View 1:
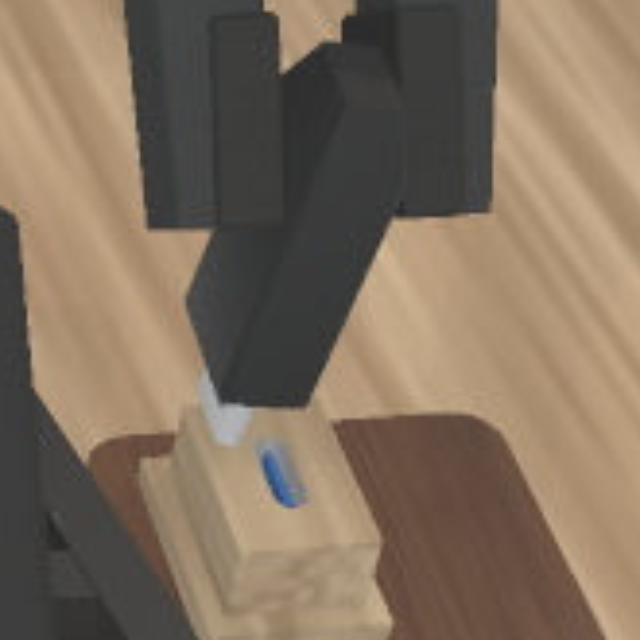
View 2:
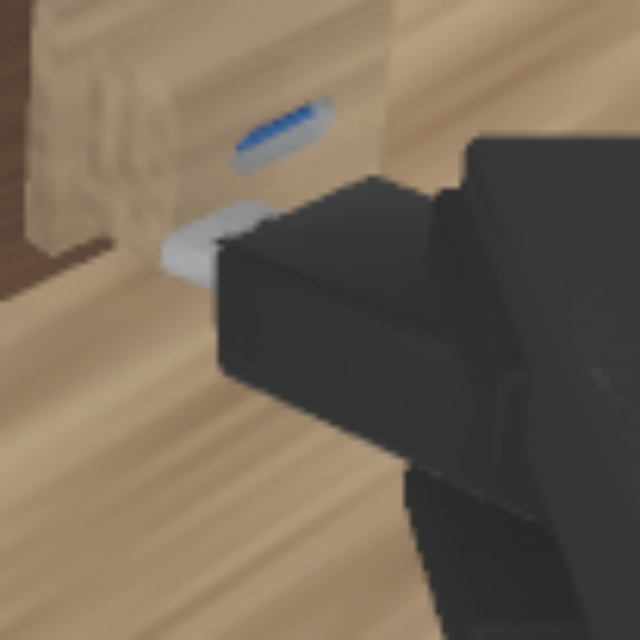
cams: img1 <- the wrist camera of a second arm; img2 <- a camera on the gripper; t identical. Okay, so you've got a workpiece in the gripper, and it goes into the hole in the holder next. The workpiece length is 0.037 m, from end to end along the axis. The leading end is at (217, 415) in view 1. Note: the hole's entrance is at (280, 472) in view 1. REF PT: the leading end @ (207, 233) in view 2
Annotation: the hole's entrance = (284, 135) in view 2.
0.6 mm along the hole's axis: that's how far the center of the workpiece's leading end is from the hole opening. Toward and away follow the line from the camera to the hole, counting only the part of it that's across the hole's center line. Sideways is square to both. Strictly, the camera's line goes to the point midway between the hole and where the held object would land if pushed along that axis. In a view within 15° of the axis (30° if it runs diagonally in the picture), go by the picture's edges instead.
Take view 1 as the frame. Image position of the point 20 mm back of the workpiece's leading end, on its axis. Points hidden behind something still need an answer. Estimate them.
(293, 238)

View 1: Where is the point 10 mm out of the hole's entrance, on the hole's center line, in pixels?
(302, 385)

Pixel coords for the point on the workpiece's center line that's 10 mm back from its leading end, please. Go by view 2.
(334, 287)

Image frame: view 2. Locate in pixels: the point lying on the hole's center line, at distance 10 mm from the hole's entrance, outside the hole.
(411, 209)

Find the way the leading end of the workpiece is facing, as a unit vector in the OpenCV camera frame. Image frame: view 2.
[-0.62, -0.18, 0.77]

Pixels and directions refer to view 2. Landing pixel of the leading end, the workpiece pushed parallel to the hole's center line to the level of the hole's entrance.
(199, 229)

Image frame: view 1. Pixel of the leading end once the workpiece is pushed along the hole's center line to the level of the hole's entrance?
(216, 421)

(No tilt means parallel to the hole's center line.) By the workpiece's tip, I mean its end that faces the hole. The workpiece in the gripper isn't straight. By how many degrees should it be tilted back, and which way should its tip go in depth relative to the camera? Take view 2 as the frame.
5°, tip toward the camera

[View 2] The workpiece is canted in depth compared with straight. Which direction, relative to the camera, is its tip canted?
Away from the camera

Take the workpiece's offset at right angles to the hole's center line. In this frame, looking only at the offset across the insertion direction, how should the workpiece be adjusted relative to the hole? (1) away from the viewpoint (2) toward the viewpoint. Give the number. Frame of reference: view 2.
1

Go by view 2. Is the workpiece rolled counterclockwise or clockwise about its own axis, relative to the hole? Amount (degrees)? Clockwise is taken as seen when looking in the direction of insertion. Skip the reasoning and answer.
2° clockwise

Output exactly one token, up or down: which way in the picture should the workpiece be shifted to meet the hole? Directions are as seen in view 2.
up

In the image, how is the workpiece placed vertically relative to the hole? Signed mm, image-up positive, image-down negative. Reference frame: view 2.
-7 mm

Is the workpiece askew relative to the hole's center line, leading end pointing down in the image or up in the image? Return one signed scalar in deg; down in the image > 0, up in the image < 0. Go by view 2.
7

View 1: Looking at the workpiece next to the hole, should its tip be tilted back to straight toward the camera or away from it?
Its tip should be tilted back away from the camera.

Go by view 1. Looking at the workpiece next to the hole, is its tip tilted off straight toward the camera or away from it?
Its tip is tilted off toward the camera.
